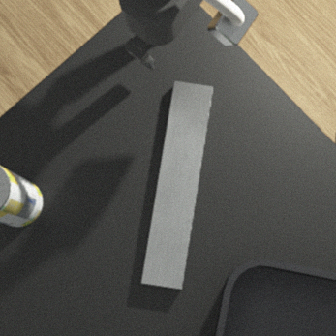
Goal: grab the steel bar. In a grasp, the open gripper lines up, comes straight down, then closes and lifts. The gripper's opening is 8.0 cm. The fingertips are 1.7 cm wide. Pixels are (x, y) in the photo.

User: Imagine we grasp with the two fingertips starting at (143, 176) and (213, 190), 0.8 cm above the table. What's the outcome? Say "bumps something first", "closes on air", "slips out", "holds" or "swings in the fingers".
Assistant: holds
